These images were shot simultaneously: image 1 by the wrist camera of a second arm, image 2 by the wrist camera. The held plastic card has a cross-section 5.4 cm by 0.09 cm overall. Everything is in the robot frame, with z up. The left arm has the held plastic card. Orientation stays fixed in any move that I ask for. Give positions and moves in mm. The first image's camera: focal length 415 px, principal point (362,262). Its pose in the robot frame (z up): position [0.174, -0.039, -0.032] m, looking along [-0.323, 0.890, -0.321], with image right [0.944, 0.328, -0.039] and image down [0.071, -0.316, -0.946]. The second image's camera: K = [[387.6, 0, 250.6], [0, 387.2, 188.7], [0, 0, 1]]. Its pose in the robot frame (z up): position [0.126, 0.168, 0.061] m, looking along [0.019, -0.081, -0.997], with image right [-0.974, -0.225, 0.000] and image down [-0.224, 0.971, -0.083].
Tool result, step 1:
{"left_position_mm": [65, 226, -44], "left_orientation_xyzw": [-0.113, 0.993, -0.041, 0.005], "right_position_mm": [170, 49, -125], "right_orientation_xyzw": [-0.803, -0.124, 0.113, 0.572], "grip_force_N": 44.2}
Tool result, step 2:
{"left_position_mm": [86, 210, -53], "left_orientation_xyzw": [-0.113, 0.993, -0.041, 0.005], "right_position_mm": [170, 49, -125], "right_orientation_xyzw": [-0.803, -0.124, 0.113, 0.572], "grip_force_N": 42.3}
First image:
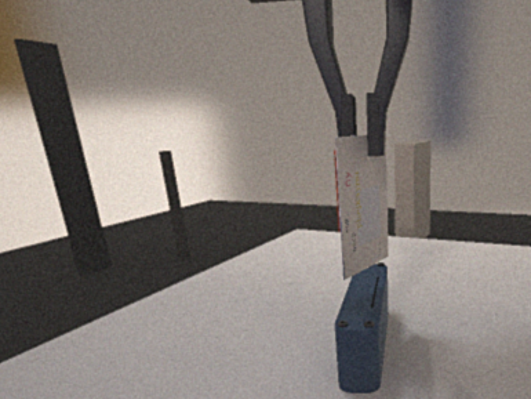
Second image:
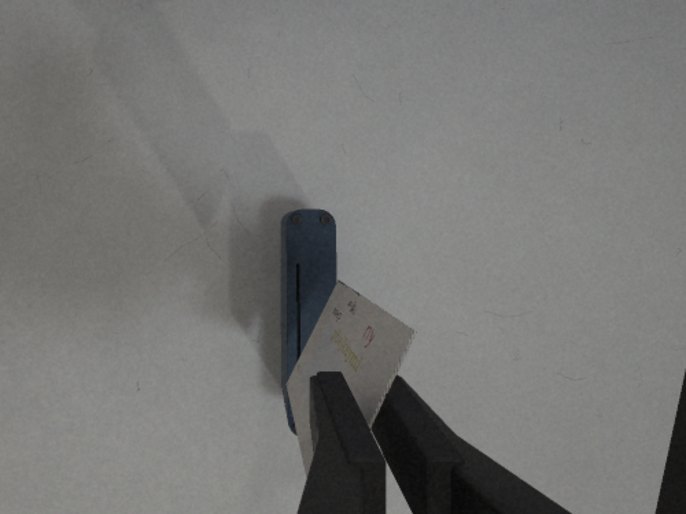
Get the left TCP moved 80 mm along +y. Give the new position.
[86, 290, -53]
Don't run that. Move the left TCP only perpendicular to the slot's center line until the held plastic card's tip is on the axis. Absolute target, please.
[91, 209, -53]
